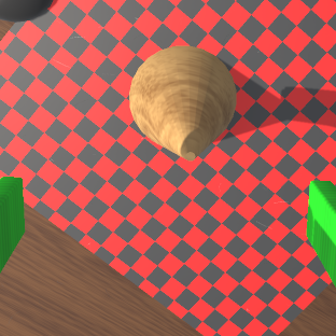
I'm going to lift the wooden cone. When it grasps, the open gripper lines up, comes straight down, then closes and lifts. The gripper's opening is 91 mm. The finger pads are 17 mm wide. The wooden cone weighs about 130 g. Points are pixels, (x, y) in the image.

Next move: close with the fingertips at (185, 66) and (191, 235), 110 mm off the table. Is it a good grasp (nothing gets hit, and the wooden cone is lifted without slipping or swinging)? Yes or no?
Yes
